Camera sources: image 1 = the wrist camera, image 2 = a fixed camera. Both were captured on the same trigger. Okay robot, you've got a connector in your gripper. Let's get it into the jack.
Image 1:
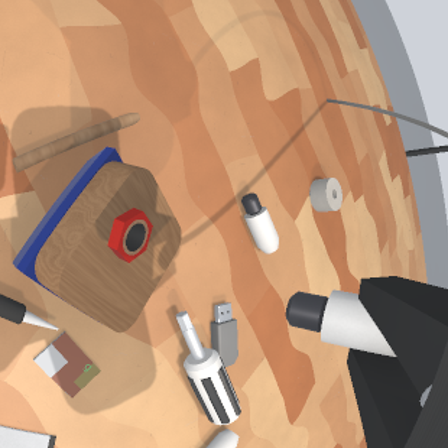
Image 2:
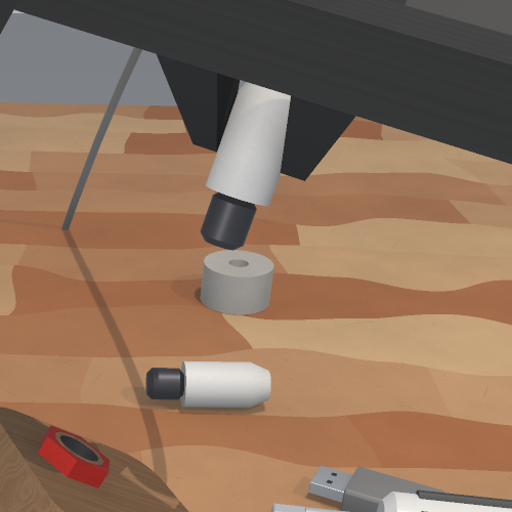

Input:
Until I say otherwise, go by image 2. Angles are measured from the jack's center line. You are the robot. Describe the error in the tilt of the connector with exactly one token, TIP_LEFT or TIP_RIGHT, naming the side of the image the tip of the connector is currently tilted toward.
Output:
TIP_RIGHT
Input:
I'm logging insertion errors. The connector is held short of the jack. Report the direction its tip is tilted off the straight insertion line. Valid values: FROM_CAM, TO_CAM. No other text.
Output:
FROM_CAM
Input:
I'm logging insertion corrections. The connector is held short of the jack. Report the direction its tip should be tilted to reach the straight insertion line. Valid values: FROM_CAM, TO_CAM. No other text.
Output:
TO_CAM
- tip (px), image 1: (290, 307)
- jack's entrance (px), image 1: (135, 237)
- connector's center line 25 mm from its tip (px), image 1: (360, 322)
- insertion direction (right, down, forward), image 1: [-0.87, -0.30, 0.40]
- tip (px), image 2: (219, 244)
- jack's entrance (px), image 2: (79, 448)
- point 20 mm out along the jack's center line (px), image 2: (114, 391)
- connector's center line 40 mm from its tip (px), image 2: (271, 99)
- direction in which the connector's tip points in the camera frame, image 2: [-0.28, 0.91, 0.31]
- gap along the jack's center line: 71 mm
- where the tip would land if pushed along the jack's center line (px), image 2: (86, 454)
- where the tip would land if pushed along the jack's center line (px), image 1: (133, 244)
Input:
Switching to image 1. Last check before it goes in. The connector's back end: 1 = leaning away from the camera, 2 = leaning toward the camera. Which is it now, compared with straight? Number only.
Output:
2
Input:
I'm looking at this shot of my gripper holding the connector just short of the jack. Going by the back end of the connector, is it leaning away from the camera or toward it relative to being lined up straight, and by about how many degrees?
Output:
Toward the camera, 11°
